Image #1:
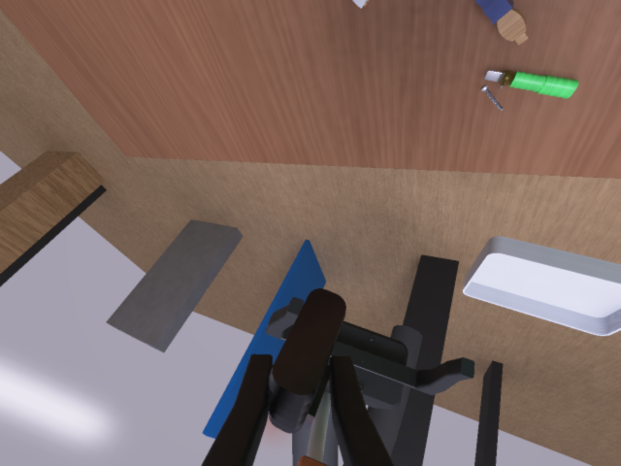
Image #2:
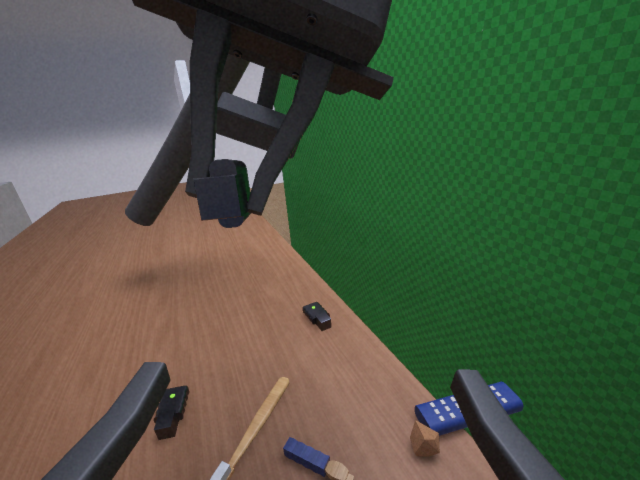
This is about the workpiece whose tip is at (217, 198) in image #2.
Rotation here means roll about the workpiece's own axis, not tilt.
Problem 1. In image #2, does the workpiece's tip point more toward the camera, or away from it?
toward

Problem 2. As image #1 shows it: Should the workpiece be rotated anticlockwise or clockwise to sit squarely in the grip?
anticlockwise

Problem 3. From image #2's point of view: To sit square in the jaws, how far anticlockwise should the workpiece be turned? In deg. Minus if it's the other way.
-23

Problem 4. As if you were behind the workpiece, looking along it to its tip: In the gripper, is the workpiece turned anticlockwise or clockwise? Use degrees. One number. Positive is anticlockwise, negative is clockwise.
-23

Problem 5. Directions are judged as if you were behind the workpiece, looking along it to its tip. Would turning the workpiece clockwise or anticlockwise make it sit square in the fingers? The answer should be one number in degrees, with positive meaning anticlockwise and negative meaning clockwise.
+23

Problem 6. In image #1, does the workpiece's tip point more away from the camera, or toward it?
away
